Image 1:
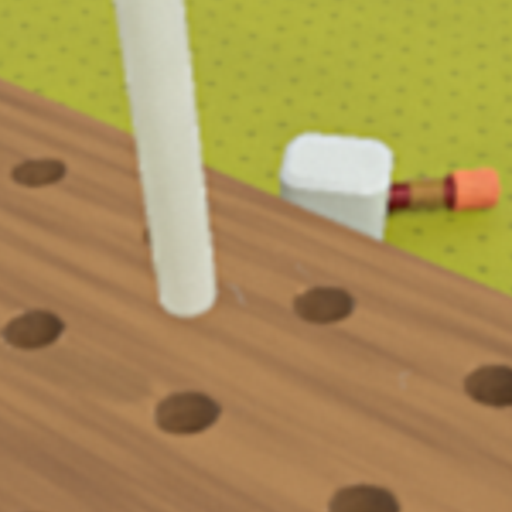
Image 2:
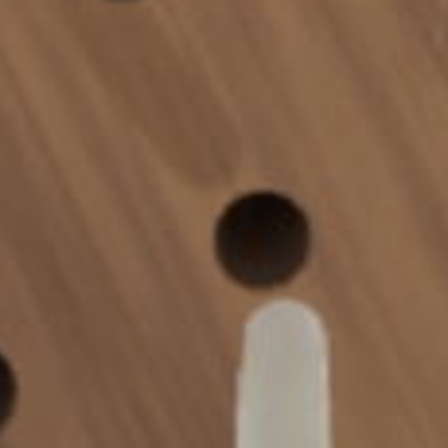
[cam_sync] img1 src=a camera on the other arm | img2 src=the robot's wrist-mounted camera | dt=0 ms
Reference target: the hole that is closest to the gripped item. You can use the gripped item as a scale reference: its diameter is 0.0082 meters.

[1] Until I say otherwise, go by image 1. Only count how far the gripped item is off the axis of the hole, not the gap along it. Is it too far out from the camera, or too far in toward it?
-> Too far in toward the camera, 1.8 mm.
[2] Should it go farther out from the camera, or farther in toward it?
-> Farther out from the camera, 1.8 mm.
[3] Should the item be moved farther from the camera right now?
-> Yes
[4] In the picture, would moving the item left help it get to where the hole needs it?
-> Yes
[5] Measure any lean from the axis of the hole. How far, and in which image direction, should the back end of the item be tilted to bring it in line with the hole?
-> 2° to the right
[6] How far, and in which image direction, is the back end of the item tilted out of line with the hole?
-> 2° to the left
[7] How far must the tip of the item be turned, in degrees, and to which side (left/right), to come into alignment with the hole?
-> 2 degrees, left
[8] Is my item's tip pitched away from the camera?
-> Yes.
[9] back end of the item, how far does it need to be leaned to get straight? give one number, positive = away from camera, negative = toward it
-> +2°
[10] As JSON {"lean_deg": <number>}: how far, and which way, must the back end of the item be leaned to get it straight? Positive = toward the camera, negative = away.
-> {"lean_deg": -2}
